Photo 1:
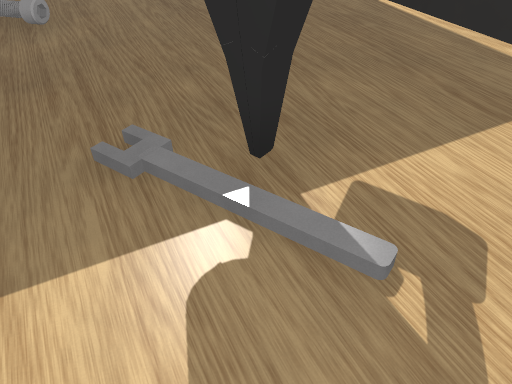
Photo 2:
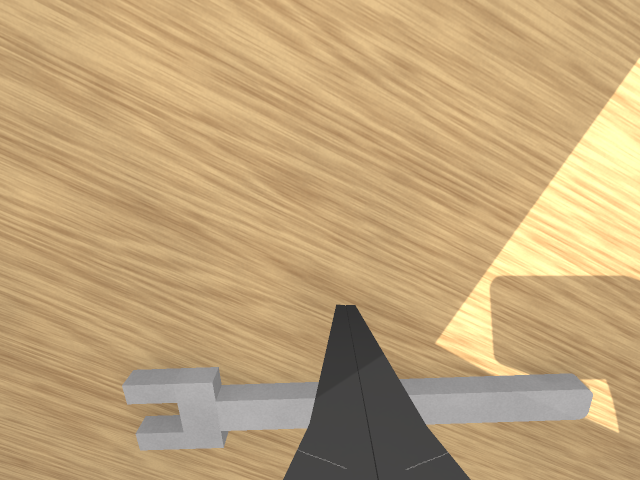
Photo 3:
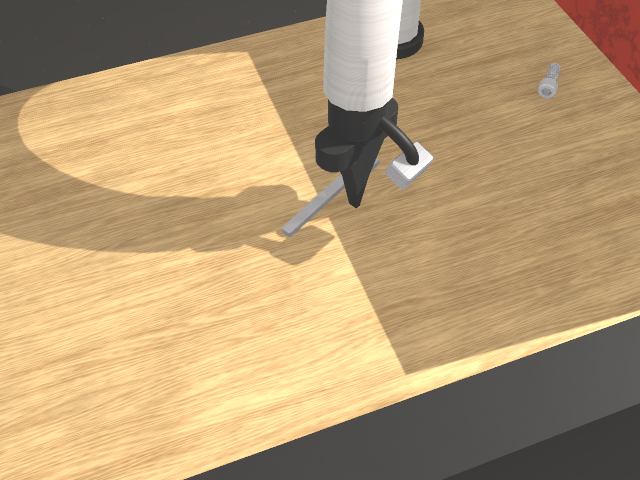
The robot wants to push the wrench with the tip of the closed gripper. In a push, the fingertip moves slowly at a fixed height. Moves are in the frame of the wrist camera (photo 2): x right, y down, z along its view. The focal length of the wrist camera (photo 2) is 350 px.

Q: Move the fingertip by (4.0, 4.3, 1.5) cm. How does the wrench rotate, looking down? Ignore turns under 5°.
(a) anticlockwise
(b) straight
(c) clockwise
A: c
